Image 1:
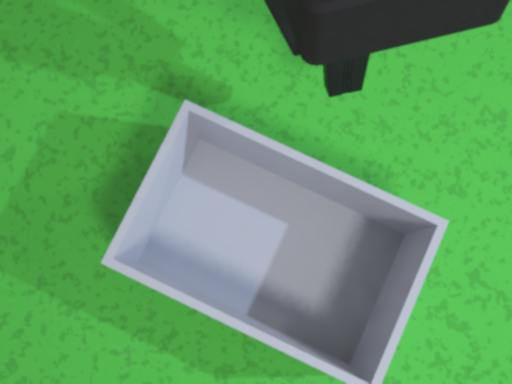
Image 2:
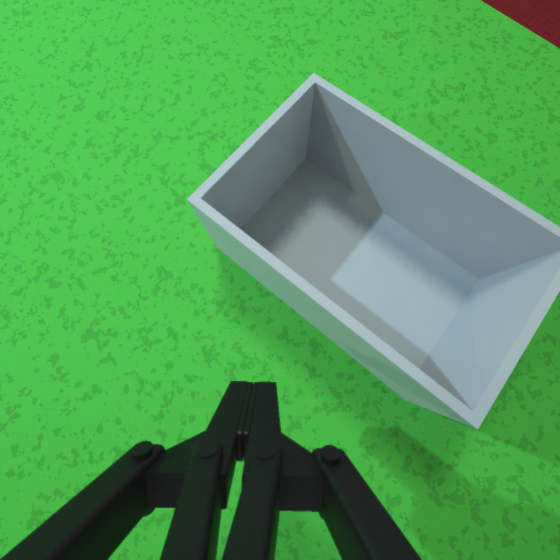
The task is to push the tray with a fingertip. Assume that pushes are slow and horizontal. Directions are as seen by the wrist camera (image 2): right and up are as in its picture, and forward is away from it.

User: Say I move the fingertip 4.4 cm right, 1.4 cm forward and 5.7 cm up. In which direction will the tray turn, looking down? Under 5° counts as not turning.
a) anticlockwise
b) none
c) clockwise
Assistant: b

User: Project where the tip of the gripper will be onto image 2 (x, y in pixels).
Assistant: (363, 241)

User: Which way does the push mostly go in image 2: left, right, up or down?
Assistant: up

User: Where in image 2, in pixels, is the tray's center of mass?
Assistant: (358, 250)

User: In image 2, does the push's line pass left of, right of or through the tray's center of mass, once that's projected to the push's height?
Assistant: Through it

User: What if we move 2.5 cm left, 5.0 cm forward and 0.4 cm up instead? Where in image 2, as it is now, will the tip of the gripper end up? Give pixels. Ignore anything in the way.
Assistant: (215, 348)

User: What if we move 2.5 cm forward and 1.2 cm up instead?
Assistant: (258, 344)
